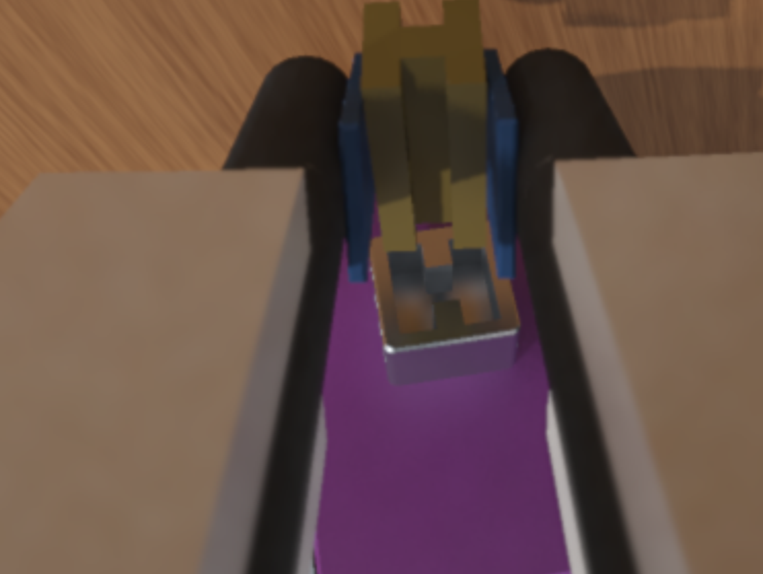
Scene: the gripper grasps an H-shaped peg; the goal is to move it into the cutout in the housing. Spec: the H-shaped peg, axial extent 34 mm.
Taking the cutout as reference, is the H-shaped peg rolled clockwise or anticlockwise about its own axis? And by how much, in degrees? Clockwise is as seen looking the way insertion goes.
8° clockwise

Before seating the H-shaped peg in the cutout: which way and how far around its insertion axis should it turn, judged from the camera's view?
counterclockwise 8°

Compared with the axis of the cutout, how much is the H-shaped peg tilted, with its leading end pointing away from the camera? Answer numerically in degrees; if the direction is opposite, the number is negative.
-1

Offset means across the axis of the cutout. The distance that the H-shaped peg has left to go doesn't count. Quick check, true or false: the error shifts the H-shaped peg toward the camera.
False

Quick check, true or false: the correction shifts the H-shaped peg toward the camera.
True
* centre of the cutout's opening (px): (442,283)
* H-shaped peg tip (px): (433,208)
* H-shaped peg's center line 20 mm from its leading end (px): (427,116)
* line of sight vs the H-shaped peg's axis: 35°
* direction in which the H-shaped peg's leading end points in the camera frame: [0.05, 0.69, 0.73]
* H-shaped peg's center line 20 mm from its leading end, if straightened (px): (431,119)
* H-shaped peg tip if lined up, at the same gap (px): (441,234)
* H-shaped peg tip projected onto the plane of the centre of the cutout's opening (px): (434,257)
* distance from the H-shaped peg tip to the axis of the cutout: 5 mm
